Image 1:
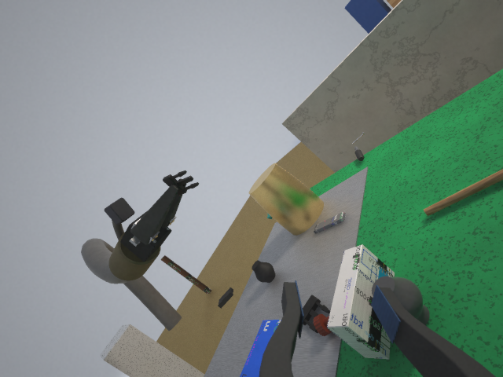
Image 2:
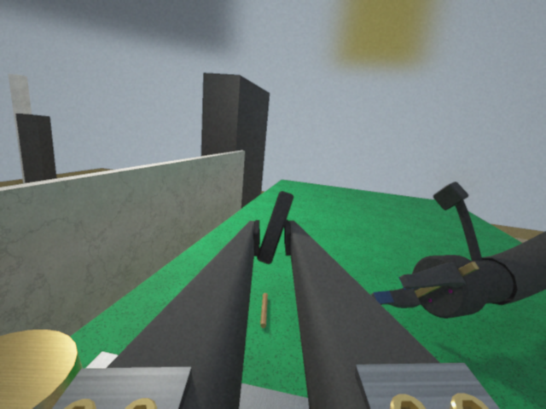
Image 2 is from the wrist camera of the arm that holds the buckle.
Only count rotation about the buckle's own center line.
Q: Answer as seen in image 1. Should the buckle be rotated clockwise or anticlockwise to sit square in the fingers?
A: Clockwise

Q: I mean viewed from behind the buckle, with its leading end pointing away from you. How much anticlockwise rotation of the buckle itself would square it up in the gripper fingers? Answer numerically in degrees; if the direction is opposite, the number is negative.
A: 20

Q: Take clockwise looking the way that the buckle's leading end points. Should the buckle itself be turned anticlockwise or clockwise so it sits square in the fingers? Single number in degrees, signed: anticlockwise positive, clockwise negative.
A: 20
